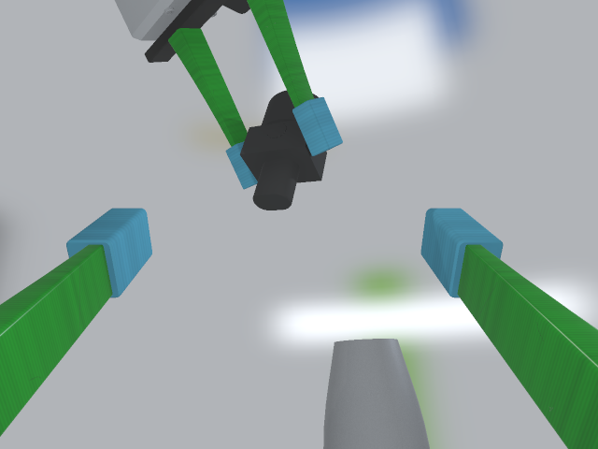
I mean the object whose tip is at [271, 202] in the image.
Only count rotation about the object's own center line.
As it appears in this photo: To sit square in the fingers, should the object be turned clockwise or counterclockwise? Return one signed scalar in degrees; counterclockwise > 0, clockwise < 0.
+22

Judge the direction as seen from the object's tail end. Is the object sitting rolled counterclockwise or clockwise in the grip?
counterclockwise

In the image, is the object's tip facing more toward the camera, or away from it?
toward

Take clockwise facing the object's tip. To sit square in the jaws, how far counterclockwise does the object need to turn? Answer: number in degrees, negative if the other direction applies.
+22
